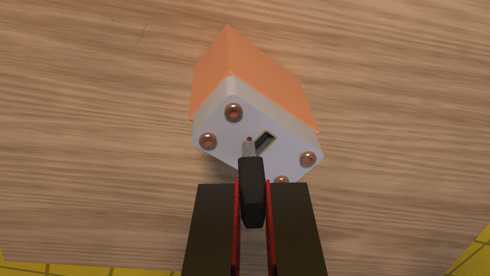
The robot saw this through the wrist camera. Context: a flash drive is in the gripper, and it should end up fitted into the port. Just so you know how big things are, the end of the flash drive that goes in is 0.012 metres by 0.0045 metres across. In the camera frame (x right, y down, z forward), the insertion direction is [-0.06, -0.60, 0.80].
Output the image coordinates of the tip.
(248, 152)

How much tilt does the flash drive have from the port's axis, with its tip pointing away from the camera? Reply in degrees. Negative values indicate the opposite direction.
-2

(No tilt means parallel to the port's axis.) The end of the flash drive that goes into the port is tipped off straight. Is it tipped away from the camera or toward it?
toward

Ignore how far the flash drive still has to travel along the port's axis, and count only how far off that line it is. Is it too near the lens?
No

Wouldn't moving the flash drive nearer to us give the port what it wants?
Yes

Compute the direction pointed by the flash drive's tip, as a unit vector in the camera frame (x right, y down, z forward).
[-0.05, -0.63, 0.78]

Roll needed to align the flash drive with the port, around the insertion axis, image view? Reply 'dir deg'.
cw 40

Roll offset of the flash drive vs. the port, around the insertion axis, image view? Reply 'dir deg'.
ccw 40

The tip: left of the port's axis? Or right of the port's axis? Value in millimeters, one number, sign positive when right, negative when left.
-4.7

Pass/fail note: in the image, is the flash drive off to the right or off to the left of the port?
Off to the left

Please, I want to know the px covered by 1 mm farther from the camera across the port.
2.0

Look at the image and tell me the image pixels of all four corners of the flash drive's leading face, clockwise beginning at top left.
(242, 140), (254, 140), (254, 163), (243, 164)

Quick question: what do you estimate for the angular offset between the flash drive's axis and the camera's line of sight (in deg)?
41

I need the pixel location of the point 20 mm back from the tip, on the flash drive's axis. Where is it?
(252, 191)

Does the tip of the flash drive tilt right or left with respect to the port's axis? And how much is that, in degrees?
1° right

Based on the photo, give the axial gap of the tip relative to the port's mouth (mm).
2.1

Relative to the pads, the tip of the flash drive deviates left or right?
left

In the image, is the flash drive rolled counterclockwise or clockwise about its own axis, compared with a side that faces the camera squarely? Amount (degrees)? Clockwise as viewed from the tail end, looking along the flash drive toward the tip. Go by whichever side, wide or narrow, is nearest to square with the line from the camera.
3° clockwise

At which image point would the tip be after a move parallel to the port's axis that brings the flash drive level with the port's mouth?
(248, 149)
